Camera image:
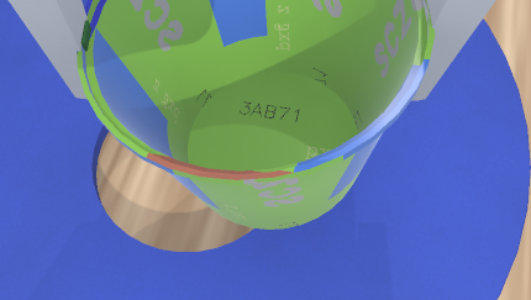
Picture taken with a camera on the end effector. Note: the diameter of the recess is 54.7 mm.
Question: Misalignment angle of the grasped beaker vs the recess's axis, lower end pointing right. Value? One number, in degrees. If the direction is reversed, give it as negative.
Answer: 7
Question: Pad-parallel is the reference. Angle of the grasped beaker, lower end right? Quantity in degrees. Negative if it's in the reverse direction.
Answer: 7
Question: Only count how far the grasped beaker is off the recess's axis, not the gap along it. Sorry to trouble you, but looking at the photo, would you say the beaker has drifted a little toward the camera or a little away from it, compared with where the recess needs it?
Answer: toward
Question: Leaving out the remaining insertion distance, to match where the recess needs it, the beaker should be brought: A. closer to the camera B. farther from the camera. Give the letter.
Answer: B
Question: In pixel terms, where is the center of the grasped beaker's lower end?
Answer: [272, 144]
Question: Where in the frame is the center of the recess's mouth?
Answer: [190, 155]
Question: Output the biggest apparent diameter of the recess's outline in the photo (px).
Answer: 198
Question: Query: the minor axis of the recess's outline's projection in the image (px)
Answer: 176
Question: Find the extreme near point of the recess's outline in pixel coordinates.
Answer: [192, 251]
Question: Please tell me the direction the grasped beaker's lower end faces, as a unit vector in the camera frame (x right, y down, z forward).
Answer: [0.13, 0.50, 0.85]
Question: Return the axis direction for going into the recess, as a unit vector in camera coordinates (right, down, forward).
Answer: [0.01, 0.50, 0.87]
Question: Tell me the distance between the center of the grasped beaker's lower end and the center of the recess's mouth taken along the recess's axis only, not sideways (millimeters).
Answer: 9.7
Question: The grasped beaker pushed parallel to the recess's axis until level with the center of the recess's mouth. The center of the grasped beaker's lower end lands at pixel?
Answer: [270, 160]
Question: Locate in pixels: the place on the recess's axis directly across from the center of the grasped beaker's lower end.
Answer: [187, 139]
